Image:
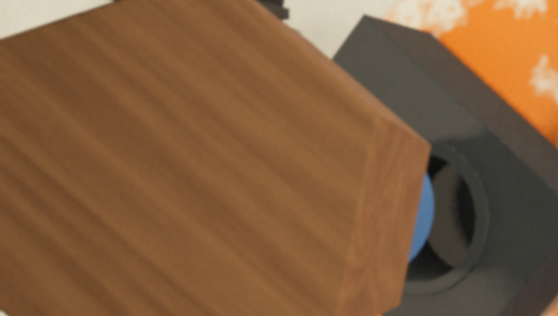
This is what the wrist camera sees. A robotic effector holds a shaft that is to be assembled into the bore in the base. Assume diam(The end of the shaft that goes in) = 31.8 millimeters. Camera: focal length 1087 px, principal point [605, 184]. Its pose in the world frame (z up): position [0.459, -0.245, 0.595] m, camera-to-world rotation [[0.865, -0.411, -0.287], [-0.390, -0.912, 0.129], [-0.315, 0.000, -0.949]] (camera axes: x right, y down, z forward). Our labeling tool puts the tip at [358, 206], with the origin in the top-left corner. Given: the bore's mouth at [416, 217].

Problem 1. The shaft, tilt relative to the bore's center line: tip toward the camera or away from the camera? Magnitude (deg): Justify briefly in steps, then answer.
If it were straight, the shaft would be seen about 31° from end-on
It's seen about 10° from end-on
Its tail end leans 31 - 10 = 21° toward the camera, so its tip points away from the camera
Answer: 21° away
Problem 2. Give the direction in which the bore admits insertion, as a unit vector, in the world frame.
[0.00, 0.00, -1.00]
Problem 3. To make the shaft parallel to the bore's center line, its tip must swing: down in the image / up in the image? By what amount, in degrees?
1° up
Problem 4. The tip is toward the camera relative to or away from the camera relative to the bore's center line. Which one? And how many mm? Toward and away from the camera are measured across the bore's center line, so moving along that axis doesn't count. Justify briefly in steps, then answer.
Tip at [358, 206], bore at [416, 217]
Gap along the axis ≈ 37.9 mm
Pushed straight in, it lands at [441, 203]
Its miss has a component of 25.4 px toward the camera
Scale that way ≈ 3.67 px/mm
Offset = 25.4 / 3.67 = 6.9 mm
Answer: 6.9 mm toward
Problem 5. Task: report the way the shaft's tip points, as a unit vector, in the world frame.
[-0.34, 0.11, -0.93]
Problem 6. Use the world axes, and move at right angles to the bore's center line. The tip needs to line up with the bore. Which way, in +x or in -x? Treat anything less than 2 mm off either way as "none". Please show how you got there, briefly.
Move down in the image ≈ 3.1 mm, along [-0.36, -0.93, 0.00]
Move away from the camera ≈ 6.9 mm, along [-0.93, 0.36, 0.00]
x: 3.1 × -0.36 + 6.9 × -0.93 = -7.5 mm
Answer: -x
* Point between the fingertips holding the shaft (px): [256, 195]
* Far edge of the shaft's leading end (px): [289, 209]
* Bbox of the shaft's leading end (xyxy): [289, 137, 427, 274]
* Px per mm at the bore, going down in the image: 4.1
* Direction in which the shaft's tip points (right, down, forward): [-0.04, 0.04, 1.00]
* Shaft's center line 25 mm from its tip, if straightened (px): [288, 208]
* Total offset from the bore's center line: 7.6 mm
